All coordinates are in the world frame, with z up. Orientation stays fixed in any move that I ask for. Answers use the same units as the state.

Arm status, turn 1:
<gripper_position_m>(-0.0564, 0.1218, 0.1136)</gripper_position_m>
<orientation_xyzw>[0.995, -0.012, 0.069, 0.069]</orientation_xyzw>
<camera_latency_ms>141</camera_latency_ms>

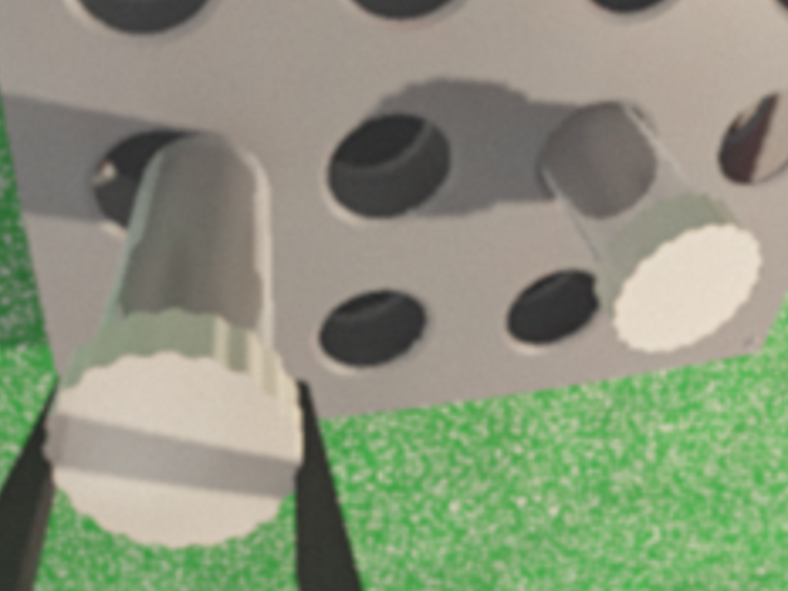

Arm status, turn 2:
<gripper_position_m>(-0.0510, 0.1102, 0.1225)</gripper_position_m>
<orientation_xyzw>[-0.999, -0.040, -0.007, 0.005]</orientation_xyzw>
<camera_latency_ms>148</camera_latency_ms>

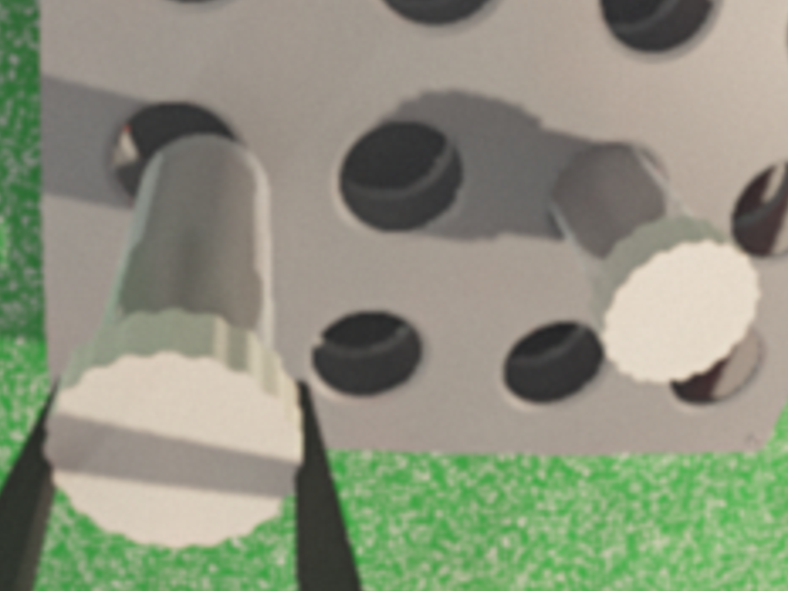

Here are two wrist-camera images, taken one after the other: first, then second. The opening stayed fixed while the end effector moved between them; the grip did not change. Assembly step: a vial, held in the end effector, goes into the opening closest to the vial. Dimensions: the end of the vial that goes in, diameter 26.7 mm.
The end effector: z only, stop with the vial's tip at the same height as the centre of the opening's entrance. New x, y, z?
(-0.0510, 0.1102, 0.1120)
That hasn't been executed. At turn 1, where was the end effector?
(-0.0564, 0.1218, 0.1136)
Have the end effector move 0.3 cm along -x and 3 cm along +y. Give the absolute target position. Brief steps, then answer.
Now at (-0.0510, 0.1102, 0.1225)
Move by (-0.0030, 0.0300, 0.0000)
x: -0.0510 - 0.0030 = -0.0540
y: 0.1102 + 0.0300 = 0.1402
z: 0.1225 + 0.0000 = 0.1225
Answer: (-0.0540, 0.1402, 0.1225)
